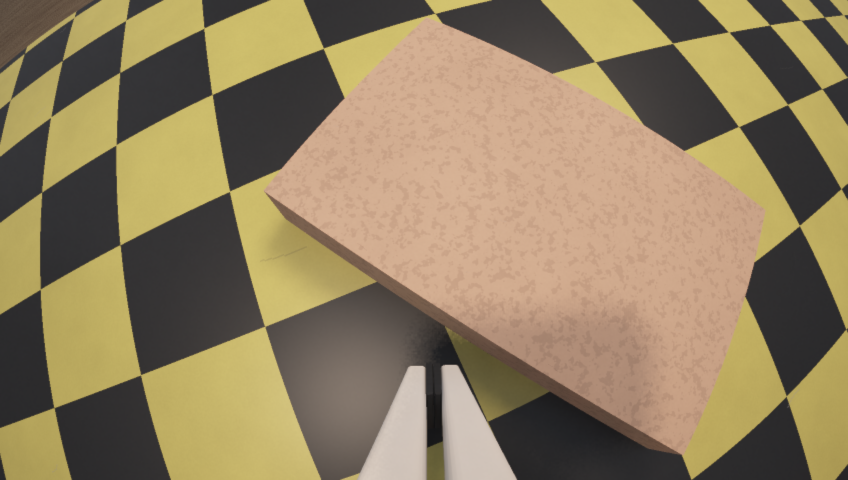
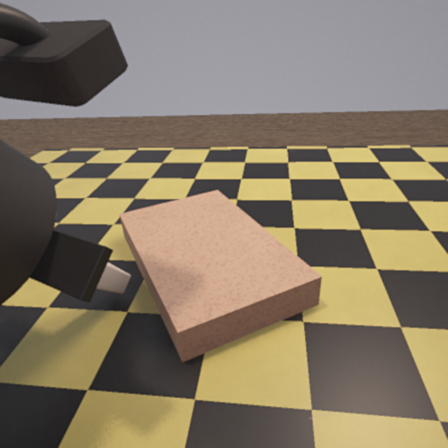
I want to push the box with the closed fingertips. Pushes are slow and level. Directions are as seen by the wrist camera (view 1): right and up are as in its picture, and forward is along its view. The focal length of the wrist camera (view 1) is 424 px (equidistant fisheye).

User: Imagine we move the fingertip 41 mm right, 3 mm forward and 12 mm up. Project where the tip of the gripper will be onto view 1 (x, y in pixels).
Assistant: [560, 339]

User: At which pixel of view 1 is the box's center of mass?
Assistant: [540, 211]

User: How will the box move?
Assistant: It slides, and turns counterclockwise by about 15° (seen from above).

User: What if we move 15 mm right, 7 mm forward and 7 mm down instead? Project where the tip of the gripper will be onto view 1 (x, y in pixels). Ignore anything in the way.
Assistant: [477, 393]
